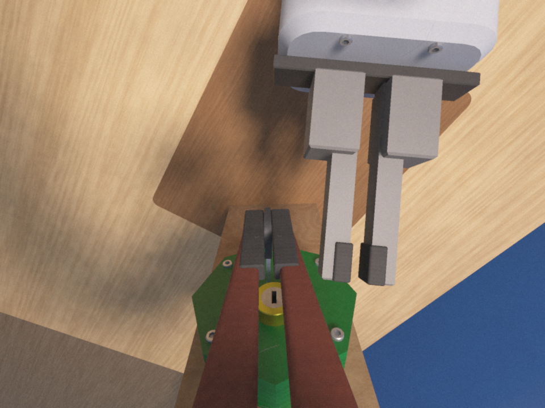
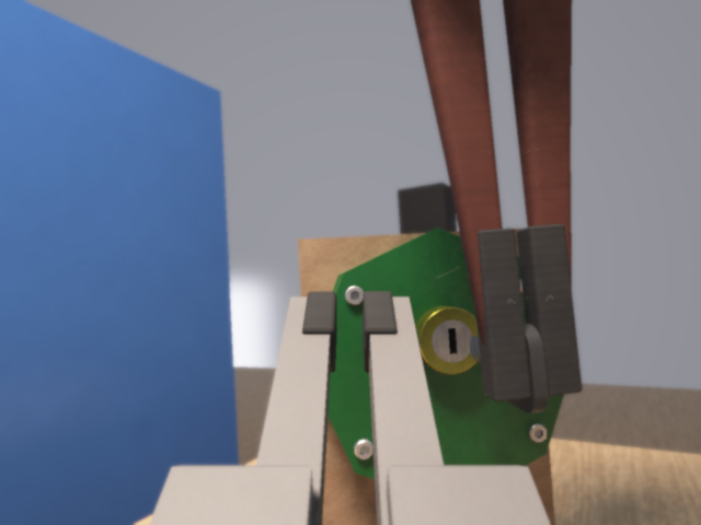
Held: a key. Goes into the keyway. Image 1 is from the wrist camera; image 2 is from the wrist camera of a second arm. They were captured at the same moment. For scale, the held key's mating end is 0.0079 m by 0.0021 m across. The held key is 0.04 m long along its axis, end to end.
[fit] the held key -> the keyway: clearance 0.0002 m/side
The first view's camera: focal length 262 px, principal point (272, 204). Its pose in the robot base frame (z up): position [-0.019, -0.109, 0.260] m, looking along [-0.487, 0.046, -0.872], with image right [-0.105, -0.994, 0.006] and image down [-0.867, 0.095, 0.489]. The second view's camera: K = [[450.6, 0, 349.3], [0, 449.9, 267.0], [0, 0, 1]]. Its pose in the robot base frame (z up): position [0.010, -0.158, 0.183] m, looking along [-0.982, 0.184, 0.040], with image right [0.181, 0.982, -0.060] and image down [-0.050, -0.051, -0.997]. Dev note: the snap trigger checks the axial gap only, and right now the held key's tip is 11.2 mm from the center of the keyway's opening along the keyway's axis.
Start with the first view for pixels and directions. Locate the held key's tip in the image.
(268, 280)
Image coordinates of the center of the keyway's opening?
(274, 297)
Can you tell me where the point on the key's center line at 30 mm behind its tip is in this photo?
(267, 232)
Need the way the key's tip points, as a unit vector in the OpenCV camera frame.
[0.01, 0.87, 0.49]
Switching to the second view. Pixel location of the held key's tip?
(473, 347)
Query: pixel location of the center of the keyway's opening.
(452, 341)
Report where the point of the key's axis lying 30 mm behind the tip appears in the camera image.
(518, 364)
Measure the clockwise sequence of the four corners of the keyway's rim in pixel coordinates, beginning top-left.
(447, 328), (455, 327), (457, 353), (449, 354)
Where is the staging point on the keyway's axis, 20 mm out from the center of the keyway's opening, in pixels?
(475, 349)
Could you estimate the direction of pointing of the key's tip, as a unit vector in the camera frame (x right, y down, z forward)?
[-0.08, 0.05, 1.00]
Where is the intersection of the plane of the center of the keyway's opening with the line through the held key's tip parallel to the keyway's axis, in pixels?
(460, 343)
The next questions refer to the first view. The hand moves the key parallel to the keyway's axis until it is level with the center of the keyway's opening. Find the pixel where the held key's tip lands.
(269, 295)
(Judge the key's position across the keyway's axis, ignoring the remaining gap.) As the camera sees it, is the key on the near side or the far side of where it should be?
the far side
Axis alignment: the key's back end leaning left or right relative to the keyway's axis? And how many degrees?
right, 1°
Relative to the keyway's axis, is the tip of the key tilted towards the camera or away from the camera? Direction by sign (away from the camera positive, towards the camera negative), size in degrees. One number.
0
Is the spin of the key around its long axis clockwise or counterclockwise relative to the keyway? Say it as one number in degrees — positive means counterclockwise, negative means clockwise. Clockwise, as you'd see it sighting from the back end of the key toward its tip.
+2
